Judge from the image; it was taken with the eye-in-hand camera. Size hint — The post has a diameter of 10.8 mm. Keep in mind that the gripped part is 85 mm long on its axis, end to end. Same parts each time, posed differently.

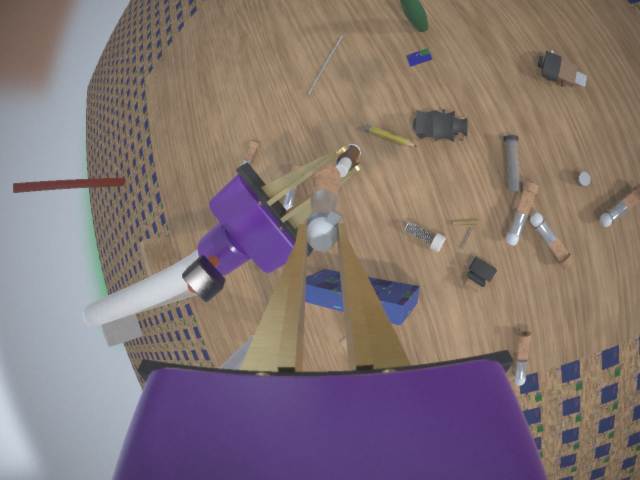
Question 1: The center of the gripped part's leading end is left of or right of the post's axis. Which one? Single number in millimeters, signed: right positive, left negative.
-8

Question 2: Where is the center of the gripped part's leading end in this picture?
(327, 176)

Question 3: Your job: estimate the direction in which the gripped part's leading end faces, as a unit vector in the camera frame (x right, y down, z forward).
[0.06, -0.60, 0.80]

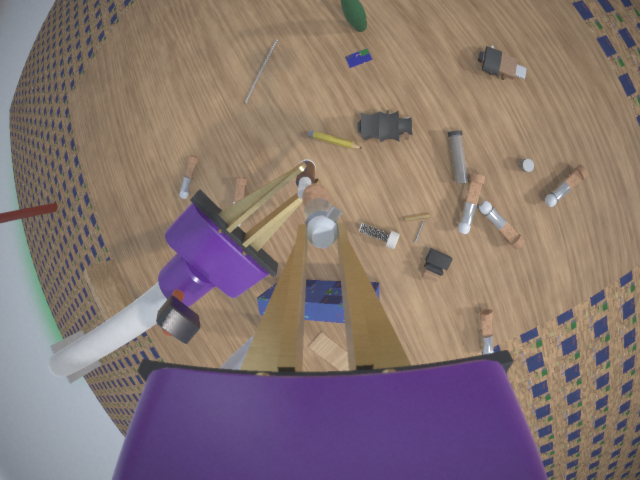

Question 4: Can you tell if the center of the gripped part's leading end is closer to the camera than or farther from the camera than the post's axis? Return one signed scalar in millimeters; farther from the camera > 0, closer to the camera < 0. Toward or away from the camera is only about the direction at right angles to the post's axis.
0

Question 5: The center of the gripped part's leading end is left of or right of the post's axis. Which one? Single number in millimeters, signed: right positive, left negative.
+9

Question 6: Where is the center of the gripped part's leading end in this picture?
(315, 195)

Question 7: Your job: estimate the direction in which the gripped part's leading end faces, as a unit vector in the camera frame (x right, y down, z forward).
[-0.06, -0.40, 0.91]
